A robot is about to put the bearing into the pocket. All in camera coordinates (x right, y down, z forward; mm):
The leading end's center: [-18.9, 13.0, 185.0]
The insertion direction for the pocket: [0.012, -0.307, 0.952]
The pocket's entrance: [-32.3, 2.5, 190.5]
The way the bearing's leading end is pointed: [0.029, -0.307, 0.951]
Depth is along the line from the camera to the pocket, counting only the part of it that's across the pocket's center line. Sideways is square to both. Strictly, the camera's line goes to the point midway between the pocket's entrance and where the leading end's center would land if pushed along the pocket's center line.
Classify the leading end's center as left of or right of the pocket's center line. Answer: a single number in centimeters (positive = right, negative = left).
1.57

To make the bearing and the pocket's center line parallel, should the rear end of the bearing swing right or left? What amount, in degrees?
right, 1°

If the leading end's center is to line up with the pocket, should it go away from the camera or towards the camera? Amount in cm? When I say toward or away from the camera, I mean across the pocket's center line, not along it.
towards, 0.23 cm
